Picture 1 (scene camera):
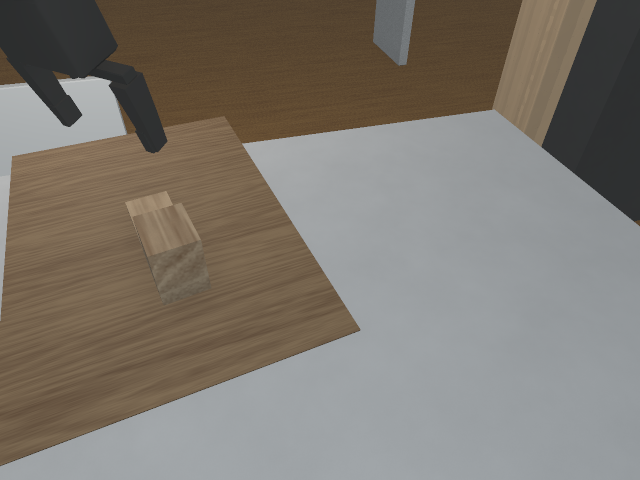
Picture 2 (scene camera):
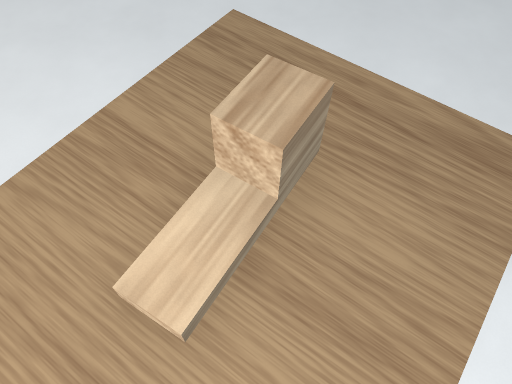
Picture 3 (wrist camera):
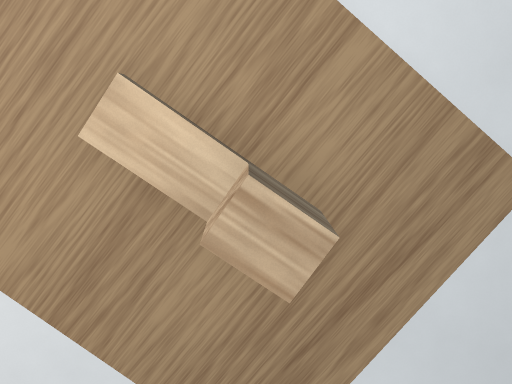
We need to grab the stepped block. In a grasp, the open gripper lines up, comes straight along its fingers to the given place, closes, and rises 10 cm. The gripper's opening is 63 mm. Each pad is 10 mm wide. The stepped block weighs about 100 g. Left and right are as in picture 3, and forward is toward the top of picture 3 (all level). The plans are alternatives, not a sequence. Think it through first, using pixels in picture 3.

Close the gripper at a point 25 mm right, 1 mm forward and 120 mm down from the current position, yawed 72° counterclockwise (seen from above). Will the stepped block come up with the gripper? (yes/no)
Open fingertips: [293, 308] and [331, 203]
Their height above the table: 29 mm
Way in: clear.
The fingers overlap it by 25 mm from their tips.
They only catch its edge, so the first finger pushes it aside.
Answer: no

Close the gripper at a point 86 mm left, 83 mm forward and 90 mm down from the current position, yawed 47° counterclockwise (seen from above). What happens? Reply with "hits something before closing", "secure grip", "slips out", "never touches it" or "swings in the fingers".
Open fingertips: [28, 157] and [118, 49]
Their height above the table: 59 mm
Way in: clear.
Between the pads: nothing. They close 72 mm to the side of it.
Answer: never touches it

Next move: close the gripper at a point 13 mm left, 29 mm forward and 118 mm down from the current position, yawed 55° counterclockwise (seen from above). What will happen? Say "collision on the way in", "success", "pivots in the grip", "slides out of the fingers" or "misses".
Open fingertips: [207, 256] and [274, 159]
Their height above the table: 31 mm
Way in: clear.
The fingers overlap it by 27 mm from their tips.
Width at the pads: 40 mm
Once gripped, the pads press on it head-on.
Weight: about 100 g
Center of mass: [237, 203]
The pads can hold that.
Answer: success

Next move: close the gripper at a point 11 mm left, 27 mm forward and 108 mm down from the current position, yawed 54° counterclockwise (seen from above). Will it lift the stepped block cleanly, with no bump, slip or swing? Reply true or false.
Open fingertips: [209, 265] and [282, 166]
Their height above the table: 42 mm
Way in: clear.
The fingers overlap it by 16 mm from their tips.
Width at the pads: 40 mm
Once gripped, the pads press on it head-on.
Weight: about 100 g
Center of mass: [237, 203]
The pads can hold that.
Answer: true

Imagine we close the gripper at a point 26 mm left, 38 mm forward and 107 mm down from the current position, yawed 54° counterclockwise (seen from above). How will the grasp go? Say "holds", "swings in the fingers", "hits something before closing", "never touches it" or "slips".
Open fingertips: [179, 245] and [251, 144]
Their height above the table: 42 mm
Way in: clear.
The fingers overlap it by 16 mm from their tips.
Width at the pads: 40 mm
Once gripped, the pads press on it head-on.
Weight: about 100 g
Center of mass: [237, 203]
The pads can hold that.
Answer: holds

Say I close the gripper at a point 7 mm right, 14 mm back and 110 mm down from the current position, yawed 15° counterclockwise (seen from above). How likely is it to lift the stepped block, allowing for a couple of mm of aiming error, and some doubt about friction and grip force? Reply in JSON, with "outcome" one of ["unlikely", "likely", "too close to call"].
Open fingertips: [222, 305] and [337, 275]
Their height above the table: 39 mm
Way in: clear.
The fingers overlap it by 17 mm from their tips.
They meet a corner or a slope.
That's too steep for friction to hold.
Answer: {"outcome": "unlikely"}

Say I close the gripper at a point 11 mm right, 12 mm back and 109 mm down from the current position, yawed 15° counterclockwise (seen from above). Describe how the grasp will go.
Open fingertips: [229, 303] and [345, 273]
Their height above the table: 40 mm
Way in: clear.
The fingers overlap it by 16 mm from their tips.
They meet a corner or a slope.
That's too steep for friction to hold.
Answer: It slips out as the fingers close.
